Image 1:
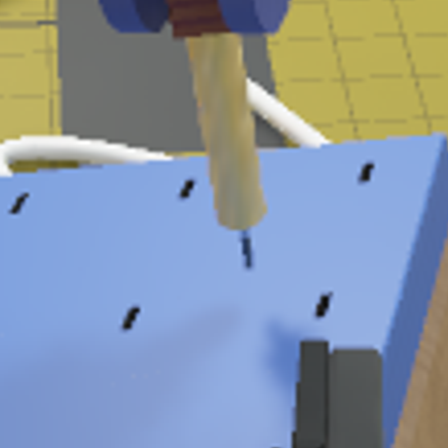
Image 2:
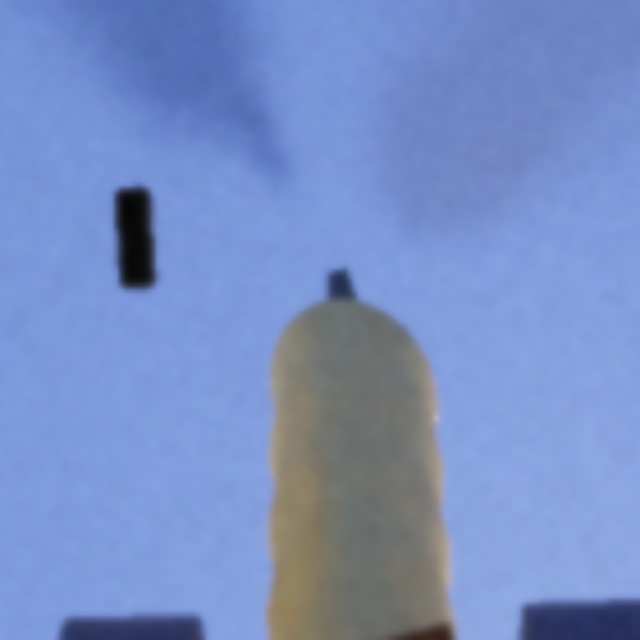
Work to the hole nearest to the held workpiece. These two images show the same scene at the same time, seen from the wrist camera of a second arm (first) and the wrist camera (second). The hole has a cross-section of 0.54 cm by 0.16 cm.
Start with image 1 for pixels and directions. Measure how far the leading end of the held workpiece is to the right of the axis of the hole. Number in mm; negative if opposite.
-8.5

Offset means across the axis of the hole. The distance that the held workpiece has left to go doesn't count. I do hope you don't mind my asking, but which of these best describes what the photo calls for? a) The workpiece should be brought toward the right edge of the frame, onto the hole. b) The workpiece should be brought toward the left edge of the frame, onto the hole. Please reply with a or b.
a

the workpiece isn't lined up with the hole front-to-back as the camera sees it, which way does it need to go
forward, toward the camera

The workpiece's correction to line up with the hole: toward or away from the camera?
Toward

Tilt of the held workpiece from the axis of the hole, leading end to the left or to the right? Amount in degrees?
Left, 9°

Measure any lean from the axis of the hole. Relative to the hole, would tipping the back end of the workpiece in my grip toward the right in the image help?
No

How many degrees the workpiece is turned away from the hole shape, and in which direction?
16° counterclockwise

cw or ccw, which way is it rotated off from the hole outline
ccw
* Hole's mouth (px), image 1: x=323, y=305
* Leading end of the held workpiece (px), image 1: x=249, y=260
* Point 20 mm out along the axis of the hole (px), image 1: x=288, y=203
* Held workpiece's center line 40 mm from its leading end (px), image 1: x=212, y=32
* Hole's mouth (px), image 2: x=135, y=238
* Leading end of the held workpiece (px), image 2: x=351, y=309
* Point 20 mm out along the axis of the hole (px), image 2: x=175, y=385
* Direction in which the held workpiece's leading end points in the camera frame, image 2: [-0.01, -0.39, 0.92]
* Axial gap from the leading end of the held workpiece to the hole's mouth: 8.5 mm
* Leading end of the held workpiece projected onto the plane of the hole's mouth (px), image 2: x=326, y=251
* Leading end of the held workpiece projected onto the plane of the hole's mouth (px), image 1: x=264, y=302

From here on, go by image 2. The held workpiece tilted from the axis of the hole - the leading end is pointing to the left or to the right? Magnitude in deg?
Right, 9°

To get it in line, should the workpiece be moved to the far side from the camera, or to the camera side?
To the camera side, 4.3 mm.

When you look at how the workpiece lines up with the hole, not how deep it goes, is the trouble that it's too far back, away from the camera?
Yes
